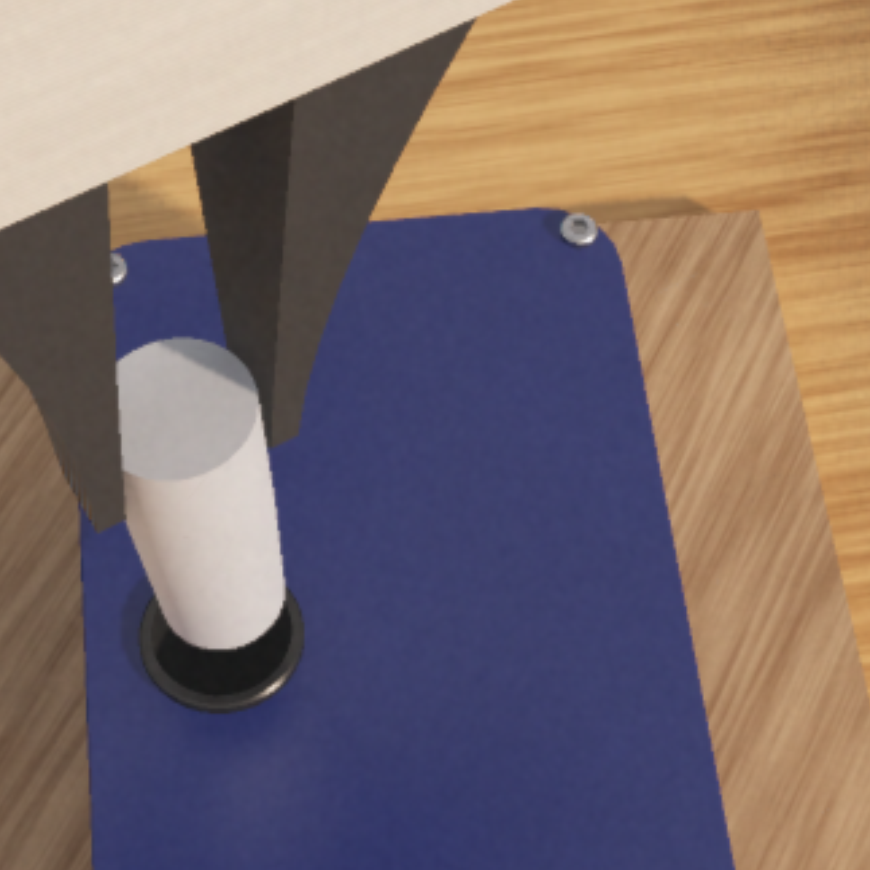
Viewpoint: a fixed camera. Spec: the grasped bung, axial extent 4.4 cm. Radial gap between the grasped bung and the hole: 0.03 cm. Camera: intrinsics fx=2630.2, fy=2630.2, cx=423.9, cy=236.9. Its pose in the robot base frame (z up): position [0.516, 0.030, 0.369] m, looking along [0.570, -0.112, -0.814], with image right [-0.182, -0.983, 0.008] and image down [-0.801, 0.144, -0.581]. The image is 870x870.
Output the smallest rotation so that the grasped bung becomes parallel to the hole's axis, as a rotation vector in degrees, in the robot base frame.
[4, 0, 0]

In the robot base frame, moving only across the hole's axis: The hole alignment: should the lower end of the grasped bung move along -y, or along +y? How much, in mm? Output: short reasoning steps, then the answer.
Move right ≈ -0.7 mm, along [-0.03, -1.00, 0.00]
Move to the far side ≈ 1.7 mm, along [1.00, -0.03, 0.00]
y: -0.7 × -1.0 + 1.7 × -0.03 = 0.6 mm
=> 0.6 mm +y

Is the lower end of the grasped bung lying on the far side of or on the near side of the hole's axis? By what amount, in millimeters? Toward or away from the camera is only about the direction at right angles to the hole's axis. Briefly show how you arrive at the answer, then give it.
Lower end at (222, 593), hole at (221, 631)
Gap along the axis ≈ 13.4 mm
Pushed straight in, it lands at (228, 642)
Its miss has a component of 12.0 px to the near side
Scale that way ≈ 6.99 px/mm
Offset = 12.0 / 6.99 = 1.7 mm
=> 1.7 mm to the near side

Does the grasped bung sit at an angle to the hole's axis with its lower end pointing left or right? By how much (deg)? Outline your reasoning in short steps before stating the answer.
Lower end at (222, 593)
30 mm back along its center line: (191, 472)
If it were straight, that would be at (208, 470)
The difference has a component of 17.3 px left
At about 8.73 px/mm, that's 17.3 / 8.73 = 2.0 mm
Its top leans asin(2.0 / 30) = 4° that way, so its lower end points right
=> 4° right

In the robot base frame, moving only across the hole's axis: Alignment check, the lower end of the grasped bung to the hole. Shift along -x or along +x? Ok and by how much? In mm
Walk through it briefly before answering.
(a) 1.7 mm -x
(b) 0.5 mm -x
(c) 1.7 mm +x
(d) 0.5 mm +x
Move right ≈ -0.7 mm, along [-0.03, -1.00, 0.00]
Move to the far side ≈ 1.7 mm, along [1.00, -0.03, 0.00]
x: -0.7 × -0.03 + 1.7 × 1.0 = 1.7 mm
=> c

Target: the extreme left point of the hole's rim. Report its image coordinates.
(151, 640)

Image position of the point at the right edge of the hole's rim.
(291, 622)

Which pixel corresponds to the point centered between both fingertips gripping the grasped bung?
(181, 459)

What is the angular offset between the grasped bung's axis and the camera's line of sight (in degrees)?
29

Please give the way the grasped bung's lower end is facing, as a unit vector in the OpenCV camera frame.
[0.06, 0.58, 0.82]
